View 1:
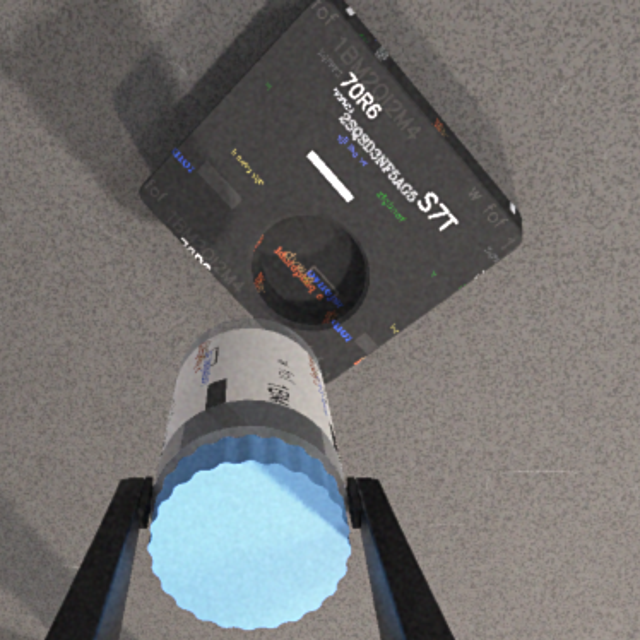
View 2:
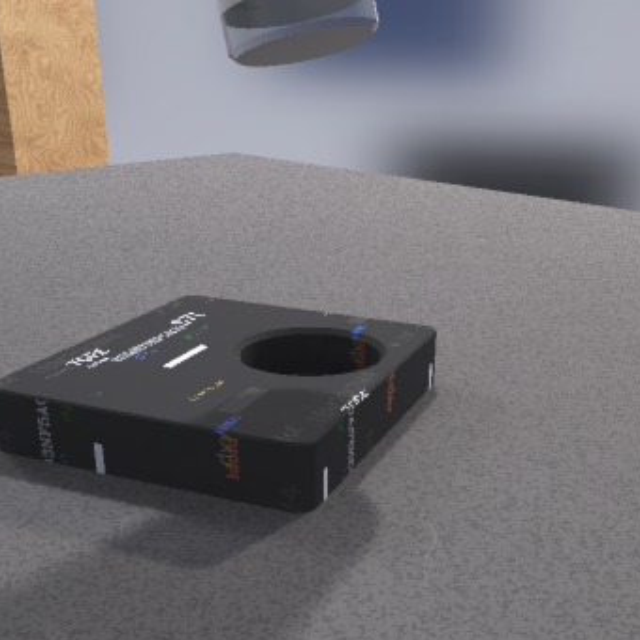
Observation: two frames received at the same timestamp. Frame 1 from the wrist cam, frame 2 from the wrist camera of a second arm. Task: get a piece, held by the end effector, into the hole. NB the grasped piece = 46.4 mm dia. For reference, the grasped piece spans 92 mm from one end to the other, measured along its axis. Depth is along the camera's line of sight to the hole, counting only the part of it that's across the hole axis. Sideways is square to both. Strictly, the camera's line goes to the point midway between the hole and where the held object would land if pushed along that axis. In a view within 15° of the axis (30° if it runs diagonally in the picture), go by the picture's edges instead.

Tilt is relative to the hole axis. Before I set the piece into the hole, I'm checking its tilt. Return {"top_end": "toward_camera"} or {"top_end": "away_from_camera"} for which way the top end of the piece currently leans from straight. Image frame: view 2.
{"top_end": "away_from_camera"}
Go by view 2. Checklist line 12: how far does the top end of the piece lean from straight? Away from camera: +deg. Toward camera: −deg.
12°
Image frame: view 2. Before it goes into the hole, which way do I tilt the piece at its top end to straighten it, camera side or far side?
Camera side
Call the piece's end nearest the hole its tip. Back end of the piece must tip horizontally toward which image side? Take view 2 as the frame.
Right
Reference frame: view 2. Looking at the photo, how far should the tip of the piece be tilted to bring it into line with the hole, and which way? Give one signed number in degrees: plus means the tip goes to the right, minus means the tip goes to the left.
-12°
